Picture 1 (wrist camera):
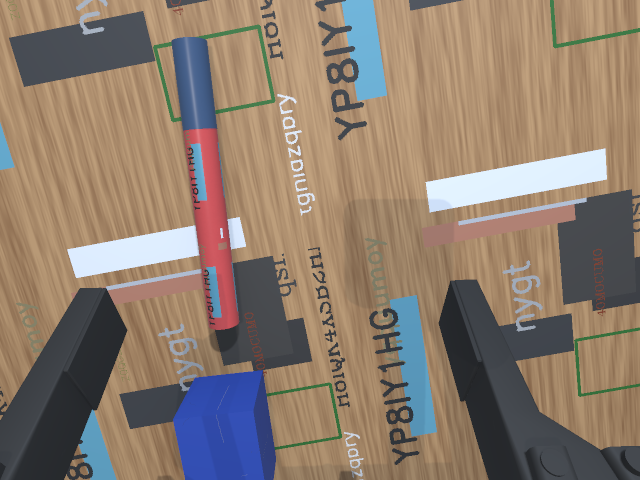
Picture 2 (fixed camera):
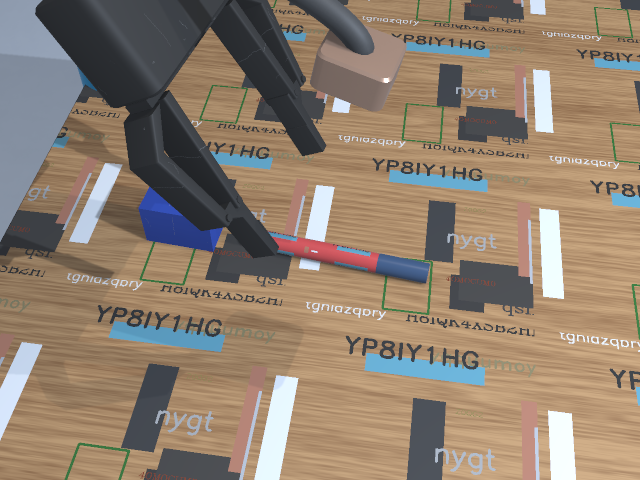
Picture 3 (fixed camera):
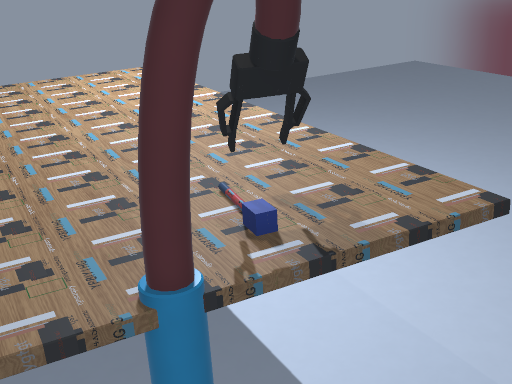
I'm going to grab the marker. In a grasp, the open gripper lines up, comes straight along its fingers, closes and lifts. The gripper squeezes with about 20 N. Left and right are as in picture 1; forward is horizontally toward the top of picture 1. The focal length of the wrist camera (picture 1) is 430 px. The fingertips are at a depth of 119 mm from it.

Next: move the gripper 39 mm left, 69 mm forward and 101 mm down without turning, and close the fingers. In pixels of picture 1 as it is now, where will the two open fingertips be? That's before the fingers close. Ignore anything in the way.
(116, 95) and (306, 91)

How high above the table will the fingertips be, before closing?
10 mm

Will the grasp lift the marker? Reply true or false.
true

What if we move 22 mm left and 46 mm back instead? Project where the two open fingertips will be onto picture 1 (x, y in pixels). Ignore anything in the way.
(56, 456) and (360, 449)
